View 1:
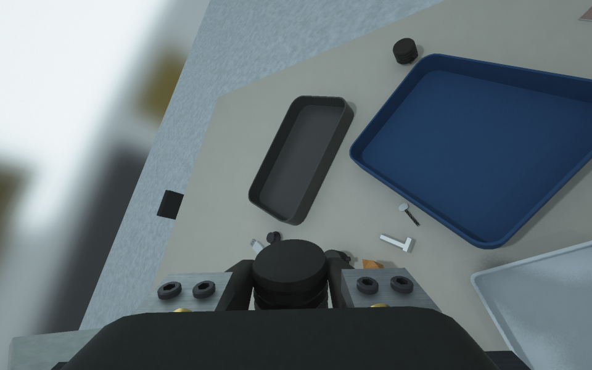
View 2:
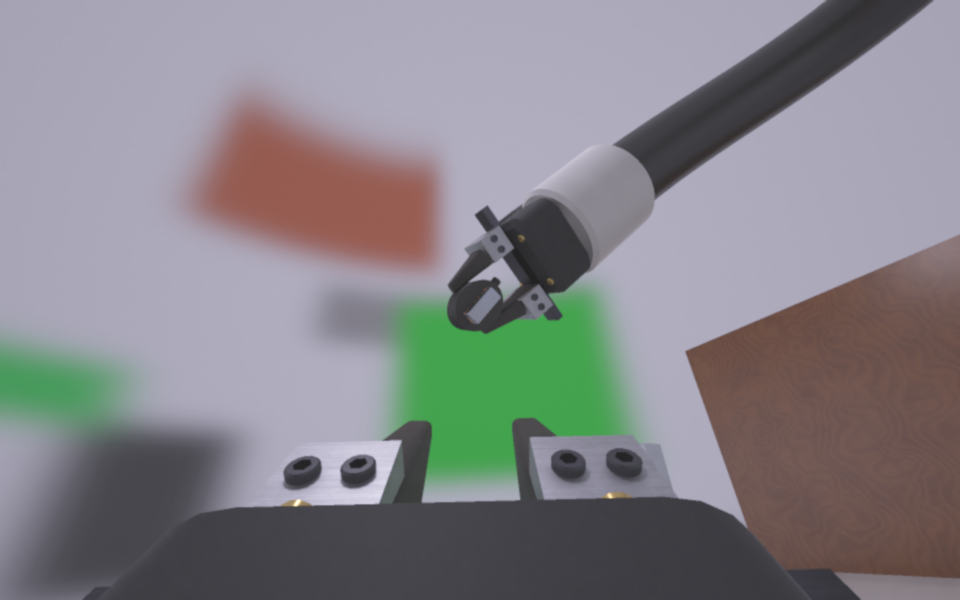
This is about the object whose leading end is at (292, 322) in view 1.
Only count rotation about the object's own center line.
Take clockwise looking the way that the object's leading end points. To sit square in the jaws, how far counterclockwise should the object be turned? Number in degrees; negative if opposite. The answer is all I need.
9

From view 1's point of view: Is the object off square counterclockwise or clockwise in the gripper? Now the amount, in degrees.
9° clockwise

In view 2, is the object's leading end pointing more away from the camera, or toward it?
toward
